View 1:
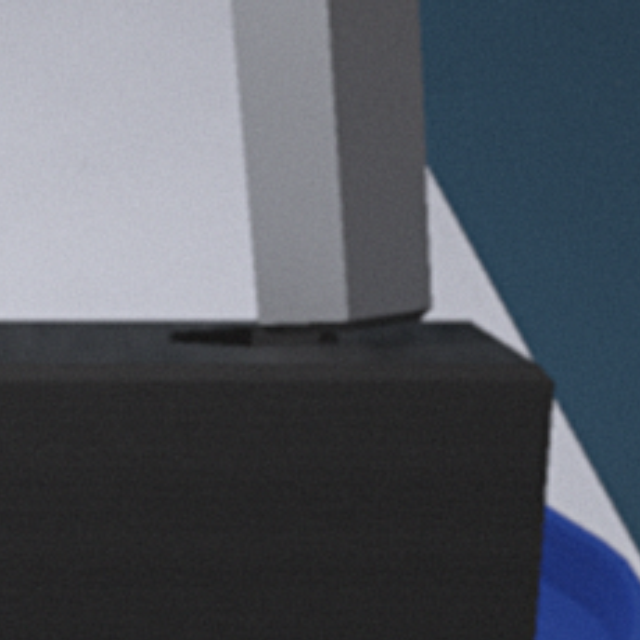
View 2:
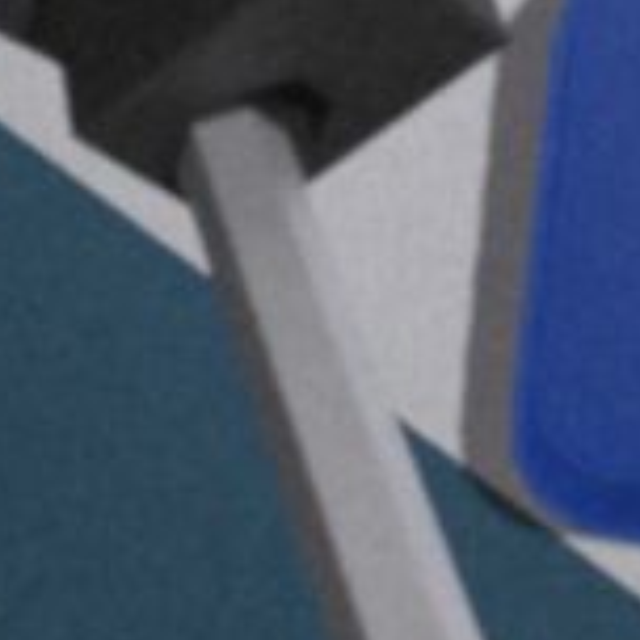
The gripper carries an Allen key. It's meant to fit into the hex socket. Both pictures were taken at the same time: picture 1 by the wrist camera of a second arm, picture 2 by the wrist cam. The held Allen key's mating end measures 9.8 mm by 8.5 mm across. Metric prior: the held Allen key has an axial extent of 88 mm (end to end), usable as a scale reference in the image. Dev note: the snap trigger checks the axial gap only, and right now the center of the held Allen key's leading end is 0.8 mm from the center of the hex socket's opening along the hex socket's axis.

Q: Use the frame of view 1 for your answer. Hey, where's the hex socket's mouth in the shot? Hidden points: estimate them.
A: [252, 336]
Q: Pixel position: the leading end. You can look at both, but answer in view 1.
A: [343, 323]
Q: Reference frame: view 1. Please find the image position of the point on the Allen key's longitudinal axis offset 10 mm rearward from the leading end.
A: [329, 108]
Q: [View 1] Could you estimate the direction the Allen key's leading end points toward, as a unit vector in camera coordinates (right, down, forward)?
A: [0.09, 0.94, 0.33]
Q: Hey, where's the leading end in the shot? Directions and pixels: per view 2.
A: [229, 146]
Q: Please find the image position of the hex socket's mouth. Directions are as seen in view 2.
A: [278, 118]
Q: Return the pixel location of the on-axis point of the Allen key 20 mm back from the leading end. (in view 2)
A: [291, 320]
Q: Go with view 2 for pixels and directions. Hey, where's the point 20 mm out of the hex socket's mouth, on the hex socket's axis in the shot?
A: [326, 302]
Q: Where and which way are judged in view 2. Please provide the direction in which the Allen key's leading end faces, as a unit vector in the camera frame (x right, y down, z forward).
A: [-0.26, -0.71, 0.65]
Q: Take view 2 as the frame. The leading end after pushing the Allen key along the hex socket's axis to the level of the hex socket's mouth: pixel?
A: [227, 139]
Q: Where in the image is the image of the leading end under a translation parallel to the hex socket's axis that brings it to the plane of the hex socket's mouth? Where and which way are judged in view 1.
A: [343, 339]
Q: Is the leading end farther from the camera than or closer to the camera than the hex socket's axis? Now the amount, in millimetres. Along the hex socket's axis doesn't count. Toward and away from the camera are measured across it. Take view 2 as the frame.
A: 1 mm farther
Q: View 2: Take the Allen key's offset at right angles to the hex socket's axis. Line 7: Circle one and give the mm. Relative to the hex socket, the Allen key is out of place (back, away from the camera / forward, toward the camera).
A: Back, away from the camera, 1 mm
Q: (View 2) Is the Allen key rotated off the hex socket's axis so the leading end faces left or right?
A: left
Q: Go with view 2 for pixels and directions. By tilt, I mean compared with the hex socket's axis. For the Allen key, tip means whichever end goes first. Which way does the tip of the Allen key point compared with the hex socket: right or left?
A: Left
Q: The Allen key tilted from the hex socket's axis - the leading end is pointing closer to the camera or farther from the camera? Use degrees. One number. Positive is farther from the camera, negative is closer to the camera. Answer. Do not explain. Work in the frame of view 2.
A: +2
